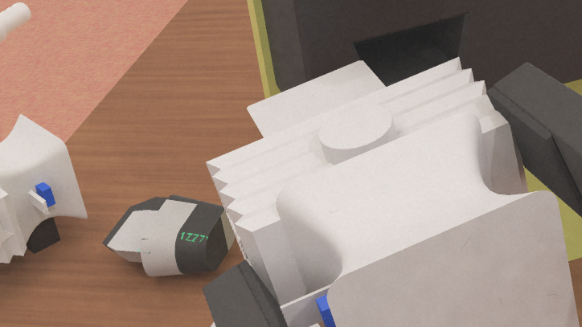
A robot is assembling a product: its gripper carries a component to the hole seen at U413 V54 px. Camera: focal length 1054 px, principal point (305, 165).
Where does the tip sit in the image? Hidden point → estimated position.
(310, 105)
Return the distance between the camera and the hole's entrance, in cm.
23.4 cm
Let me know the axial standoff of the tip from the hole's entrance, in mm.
13
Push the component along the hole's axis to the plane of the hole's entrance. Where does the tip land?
(293, 79)
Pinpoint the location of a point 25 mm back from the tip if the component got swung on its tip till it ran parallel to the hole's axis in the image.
(348, 161)
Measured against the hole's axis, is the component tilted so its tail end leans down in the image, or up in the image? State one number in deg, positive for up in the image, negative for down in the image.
-1
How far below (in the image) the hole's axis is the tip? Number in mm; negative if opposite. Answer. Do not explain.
3
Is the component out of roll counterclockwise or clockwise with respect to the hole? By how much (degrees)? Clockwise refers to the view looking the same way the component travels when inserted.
8 degrees counterclockwise
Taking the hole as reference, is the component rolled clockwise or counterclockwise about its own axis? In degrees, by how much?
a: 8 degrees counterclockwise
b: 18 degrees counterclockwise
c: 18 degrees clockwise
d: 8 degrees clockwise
a
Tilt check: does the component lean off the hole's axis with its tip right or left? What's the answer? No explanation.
Left
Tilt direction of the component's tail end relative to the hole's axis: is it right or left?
Right
